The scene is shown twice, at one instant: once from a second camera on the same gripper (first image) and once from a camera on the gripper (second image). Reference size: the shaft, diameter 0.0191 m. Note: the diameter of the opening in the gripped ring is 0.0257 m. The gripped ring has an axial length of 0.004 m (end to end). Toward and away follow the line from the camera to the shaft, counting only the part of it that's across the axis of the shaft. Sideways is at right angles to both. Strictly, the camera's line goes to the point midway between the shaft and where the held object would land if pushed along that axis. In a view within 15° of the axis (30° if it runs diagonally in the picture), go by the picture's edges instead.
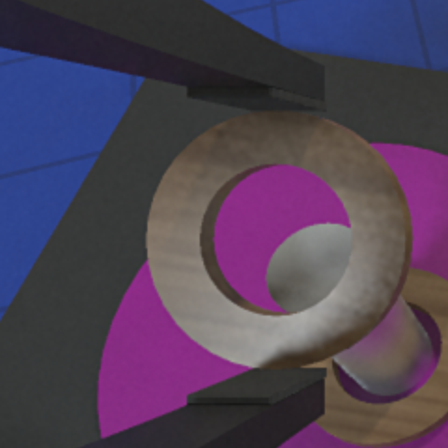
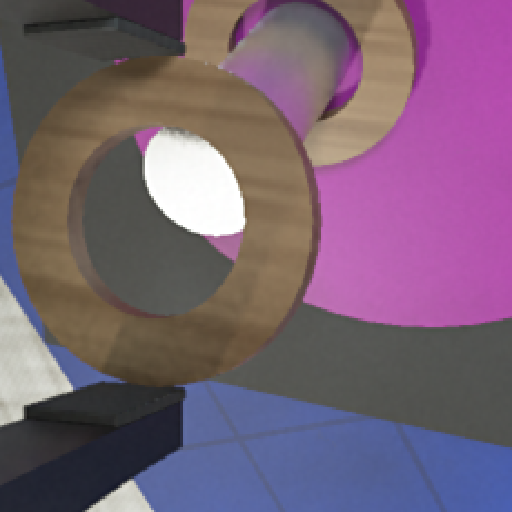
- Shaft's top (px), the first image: (318, 268)
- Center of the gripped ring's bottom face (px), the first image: (288, 238)
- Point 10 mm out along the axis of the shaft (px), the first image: (299, 244)
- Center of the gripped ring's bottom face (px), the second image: (165, 221)
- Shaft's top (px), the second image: (203, 178)
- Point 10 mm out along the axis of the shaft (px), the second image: (178, 211)
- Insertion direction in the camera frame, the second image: [0.39, -0.49, 0.78]
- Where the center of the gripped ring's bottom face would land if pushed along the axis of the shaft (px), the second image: (202, 172)
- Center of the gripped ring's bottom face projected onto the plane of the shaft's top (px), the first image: (317, 273)

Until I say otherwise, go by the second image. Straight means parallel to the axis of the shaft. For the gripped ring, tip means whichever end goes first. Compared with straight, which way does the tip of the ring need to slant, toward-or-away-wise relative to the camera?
Toward the camera

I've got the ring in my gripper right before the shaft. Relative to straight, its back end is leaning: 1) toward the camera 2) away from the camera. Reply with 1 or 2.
1

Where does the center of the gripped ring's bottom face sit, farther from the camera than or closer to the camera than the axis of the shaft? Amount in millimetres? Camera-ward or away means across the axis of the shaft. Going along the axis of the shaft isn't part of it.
1 mm closer
